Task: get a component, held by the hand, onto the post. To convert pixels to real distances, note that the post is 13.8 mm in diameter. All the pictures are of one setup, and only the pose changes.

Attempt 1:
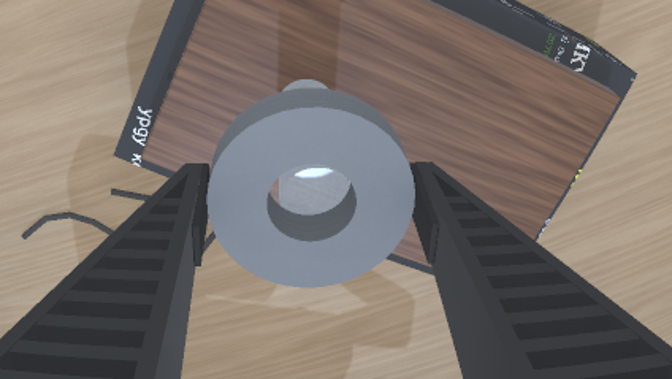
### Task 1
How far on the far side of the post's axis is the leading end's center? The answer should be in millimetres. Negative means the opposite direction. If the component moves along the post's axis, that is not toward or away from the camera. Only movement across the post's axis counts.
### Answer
-5
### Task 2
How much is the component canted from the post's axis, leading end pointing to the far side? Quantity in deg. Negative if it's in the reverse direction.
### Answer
0.0

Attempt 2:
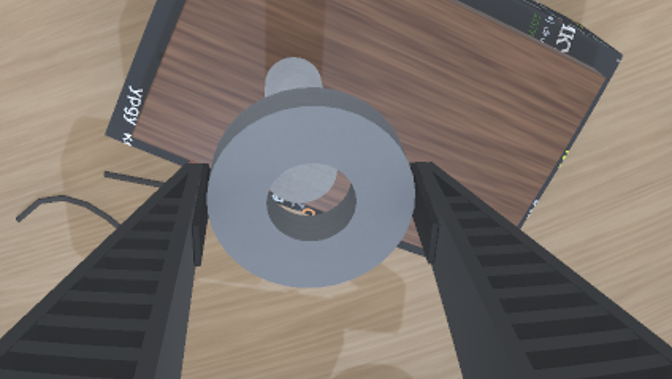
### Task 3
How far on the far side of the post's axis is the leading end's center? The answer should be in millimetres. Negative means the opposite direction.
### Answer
-1
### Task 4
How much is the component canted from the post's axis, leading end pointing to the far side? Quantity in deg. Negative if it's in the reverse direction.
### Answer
0.8

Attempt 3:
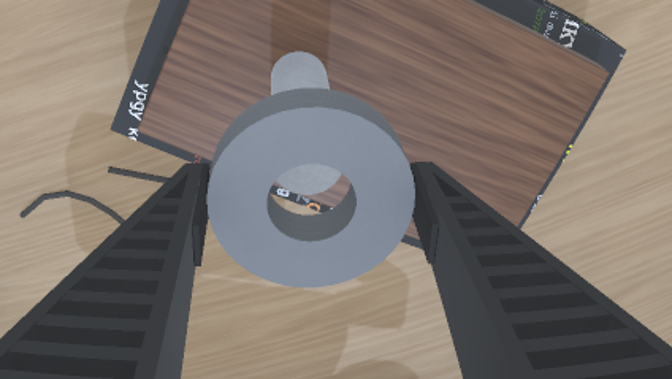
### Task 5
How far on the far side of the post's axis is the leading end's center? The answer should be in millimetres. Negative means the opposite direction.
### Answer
0
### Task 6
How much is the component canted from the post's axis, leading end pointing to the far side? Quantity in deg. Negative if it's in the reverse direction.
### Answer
0.0

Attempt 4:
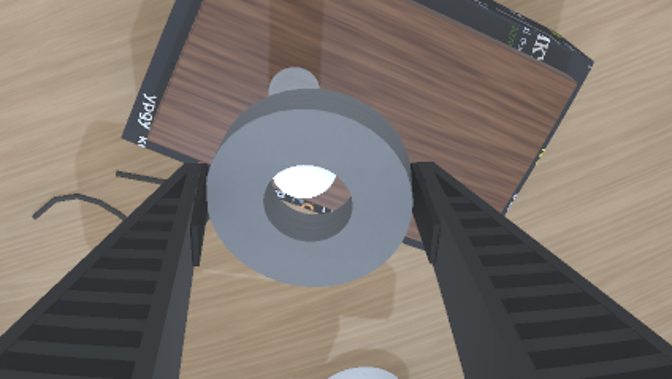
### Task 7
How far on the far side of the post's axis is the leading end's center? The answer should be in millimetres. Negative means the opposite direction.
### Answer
-10

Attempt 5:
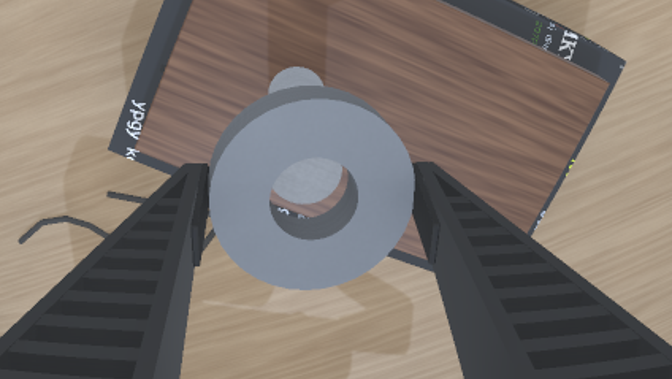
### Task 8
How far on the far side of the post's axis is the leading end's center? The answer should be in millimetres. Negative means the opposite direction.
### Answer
0
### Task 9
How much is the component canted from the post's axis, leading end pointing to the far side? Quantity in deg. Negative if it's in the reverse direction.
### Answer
1.8
